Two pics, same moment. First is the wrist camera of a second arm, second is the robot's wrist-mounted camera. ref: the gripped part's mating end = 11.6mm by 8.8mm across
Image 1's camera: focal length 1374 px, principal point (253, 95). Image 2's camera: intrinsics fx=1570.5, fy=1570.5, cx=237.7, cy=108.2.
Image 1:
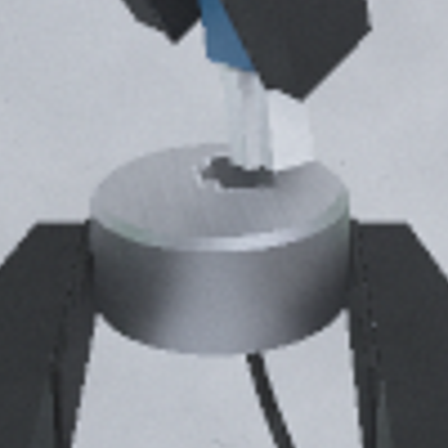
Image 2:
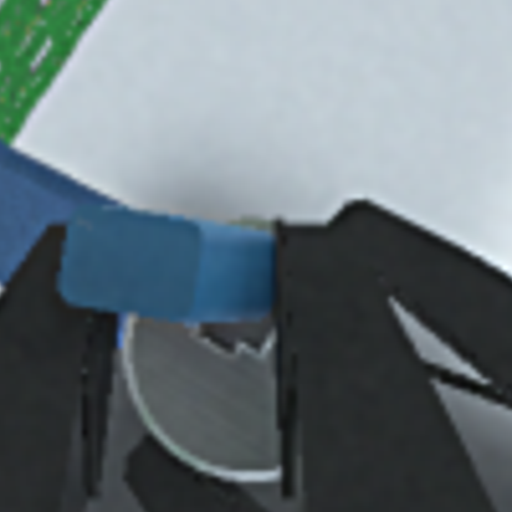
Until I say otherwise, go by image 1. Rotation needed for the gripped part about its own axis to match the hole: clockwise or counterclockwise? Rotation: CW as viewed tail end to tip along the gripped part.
clockwise
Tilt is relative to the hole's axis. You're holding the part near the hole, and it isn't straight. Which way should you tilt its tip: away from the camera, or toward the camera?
away
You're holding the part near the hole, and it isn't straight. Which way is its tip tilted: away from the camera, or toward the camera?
toward
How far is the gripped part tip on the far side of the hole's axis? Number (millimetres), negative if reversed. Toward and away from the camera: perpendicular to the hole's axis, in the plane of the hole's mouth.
2.4
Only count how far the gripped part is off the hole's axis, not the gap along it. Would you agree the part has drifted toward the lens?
No
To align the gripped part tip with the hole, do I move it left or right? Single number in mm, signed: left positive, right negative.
4.7
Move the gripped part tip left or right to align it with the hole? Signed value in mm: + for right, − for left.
-4.7
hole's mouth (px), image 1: (240, 171)
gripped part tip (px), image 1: (272, 159)
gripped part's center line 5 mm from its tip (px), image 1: (269, 126)
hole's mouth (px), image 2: (235, 307)
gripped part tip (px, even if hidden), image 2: (243, 270)
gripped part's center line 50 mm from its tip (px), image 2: (143, 263)
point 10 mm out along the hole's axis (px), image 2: (227, 307)
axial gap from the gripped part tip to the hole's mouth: 0.9 mm
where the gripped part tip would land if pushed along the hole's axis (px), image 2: (243, 270)
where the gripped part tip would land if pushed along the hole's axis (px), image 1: (272, 165)
